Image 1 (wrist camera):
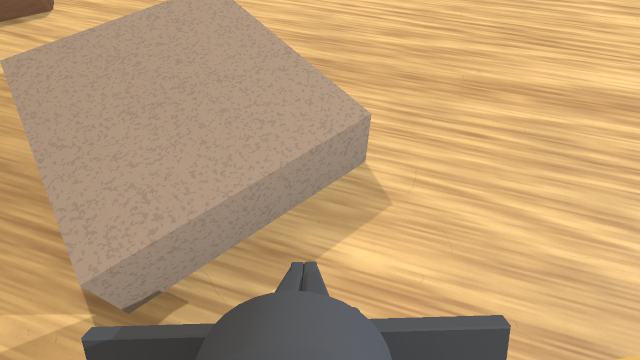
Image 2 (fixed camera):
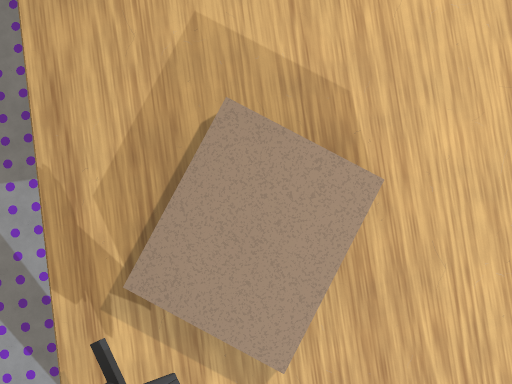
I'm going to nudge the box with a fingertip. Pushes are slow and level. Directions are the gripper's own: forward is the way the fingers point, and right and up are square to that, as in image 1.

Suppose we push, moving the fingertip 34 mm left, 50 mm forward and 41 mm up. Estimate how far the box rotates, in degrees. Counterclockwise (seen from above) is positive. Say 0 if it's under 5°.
0

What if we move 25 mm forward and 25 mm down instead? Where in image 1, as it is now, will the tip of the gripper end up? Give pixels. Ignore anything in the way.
(308, 288)

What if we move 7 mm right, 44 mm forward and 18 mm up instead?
(318, 200)
